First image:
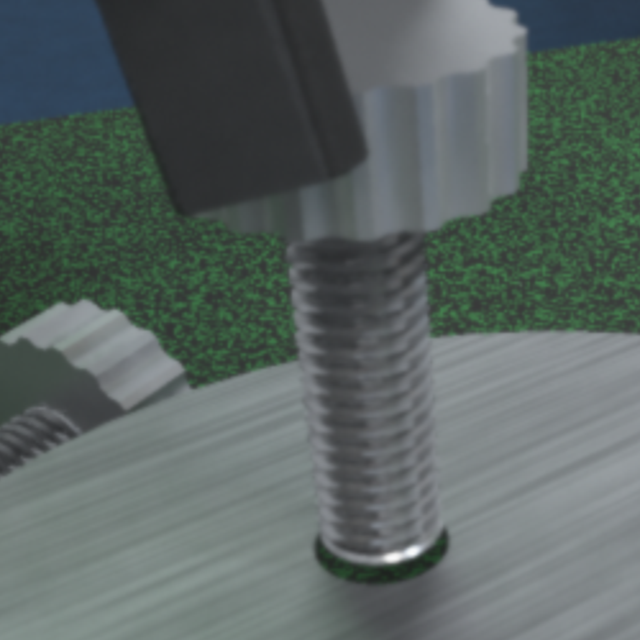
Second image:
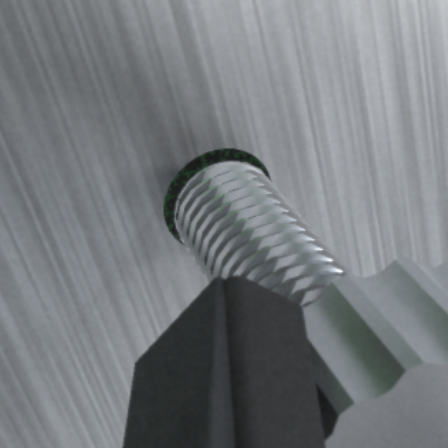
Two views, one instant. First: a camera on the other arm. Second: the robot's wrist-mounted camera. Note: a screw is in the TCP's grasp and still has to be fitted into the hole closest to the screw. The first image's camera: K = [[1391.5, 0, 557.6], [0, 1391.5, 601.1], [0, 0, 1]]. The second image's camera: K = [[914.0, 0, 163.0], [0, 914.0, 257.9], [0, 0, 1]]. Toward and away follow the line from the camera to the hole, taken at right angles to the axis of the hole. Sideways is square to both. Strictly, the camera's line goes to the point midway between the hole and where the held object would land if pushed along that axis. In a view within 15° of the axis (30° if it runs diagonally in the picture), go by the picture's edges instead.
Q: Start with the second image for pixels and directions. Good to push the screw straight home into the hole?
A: Yes. It's lined up and straight, so push it straight in.
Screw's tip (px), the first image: (381, 531)
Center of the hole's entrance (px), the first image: (381, 543)
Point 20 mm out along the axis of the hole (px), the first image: (369, 408)
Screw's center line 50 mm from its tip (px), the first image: (346, 146)
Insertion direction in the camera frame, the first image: [0.00, 0.78, 0.62]
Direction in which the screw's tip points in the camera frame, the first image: [-0.01, 0.78, 0.62]
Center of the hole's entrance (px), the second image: (218, 201)
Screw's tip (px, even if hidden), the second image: (222, 206)
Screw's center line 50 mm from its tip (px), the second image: (383, 424)
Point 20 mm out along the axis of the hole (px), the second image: (269, 269)
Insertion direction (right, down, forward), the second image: [-0.29, -0.51, 0.81]
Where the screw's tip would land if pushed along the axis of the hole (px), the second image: (218, 200)
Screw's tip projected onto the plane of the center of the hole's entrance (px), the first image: (382, 542)
